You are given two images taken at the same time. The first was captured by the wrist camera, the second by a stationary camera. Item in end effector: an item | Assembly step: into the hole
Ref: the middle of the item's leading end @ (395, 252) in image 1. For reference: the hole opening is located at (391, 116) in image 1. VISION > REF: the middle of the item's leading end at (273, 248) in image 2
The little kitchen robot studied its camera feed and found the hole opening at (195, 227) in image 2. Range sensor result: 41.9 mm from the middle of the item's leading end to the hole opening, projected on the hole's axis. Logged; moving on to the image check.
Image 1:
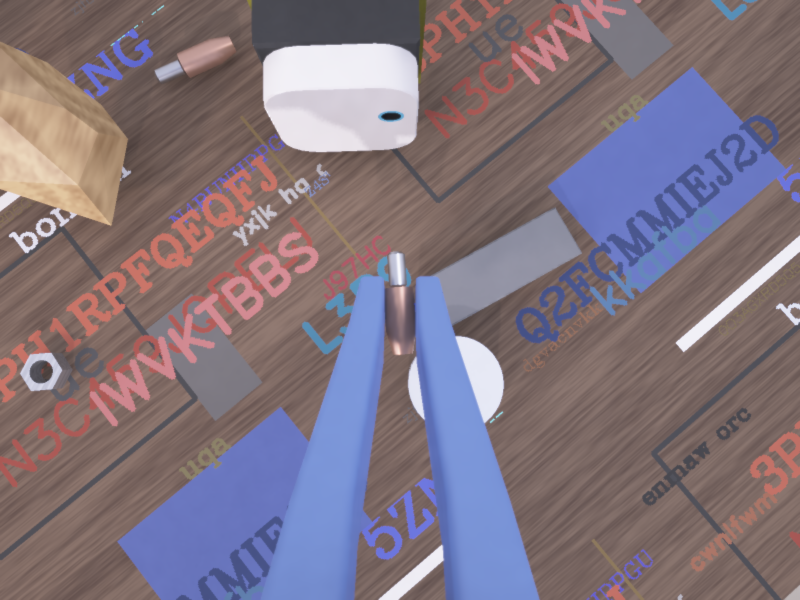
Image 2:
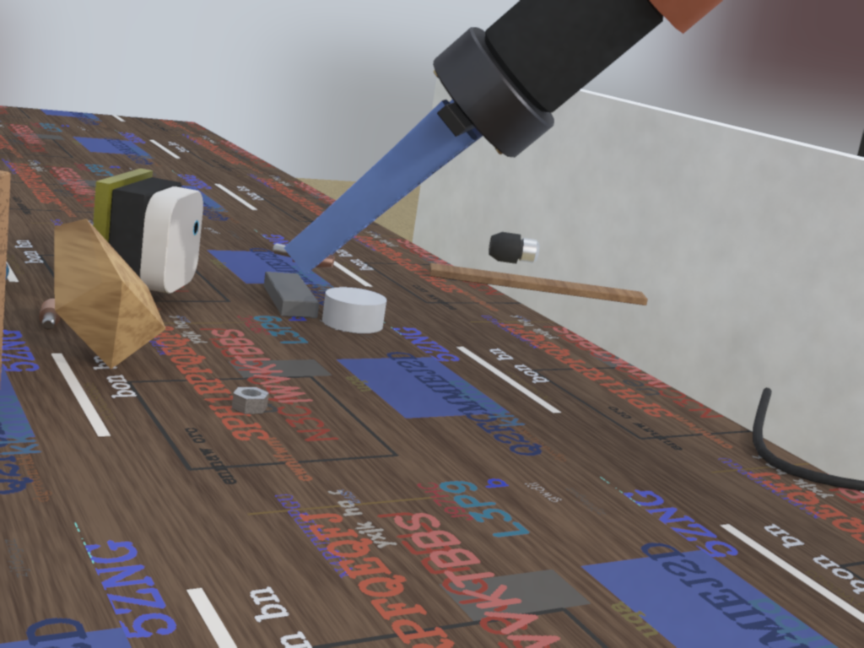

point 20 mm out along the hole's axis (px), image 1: (393, 179)
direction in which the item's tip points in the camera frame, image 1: [-0.07, -1.00, 0.05]
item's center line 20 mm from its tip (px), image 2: (311, 257)
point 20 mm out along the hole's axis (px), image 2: (233, 234)
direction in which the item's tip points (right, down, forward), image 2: [-0.97, -0.23, 0.07]
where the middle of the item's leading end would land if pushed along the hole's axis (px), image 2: (195, 233)
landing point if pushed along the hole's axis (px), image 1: (391, 120)

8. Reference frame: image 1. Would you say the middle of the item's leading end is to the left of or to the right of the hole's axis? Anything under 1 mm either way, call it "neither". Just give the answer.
neither

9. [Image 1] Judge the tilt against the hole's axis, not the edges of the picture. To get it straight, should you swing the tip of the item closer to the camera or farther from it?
farther

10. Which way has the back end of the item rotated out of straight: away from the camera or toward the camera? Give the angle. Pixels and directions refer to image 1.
Away from the camera, 3°

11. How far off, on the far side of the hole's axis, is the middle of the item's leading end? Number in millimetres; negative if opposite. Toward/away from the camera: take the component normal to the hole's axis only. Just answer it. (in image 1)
3.1

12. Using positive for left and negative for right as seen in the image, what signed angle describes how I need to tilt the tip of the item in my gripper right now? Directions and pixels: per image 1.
-2°

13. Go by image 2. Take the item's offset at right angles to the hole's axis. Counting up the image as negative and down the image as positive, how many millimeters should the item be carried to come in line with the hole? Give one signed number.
-3.0 mm

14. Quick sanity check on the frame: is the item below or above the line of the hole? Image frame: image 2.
Below
